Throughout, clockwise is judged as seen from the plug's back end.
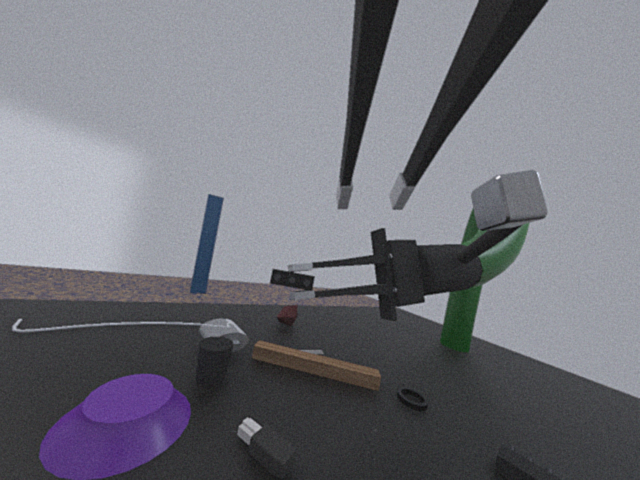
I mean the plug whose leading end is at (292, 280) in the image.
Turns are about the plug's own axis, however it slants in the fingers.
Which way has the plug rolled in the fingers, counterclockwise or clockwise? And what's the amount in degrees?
counterclockwise, 15°
